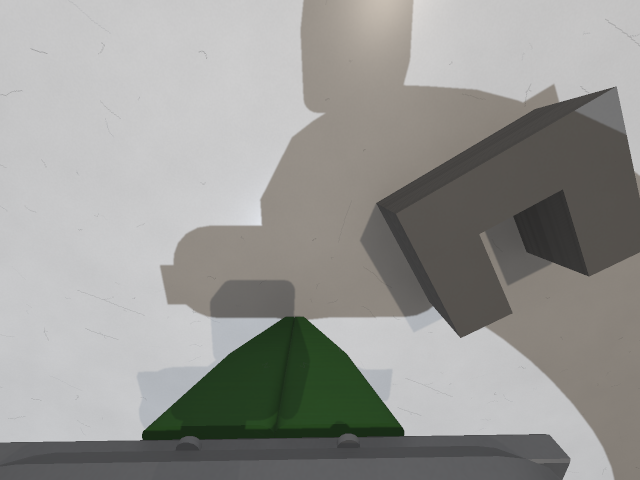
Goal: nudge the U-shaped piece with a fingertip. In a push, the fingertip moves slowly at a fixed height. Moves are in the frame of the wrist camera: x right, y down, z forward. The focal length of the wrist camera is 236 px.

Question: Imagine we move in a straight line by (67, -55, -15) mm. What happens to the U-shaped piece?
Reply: It slides, and turns clockwise by about 15° (seen from above).

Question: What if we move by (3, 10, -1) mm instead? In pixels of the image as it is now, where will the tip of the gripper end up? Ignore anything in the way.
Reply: (302, 346)
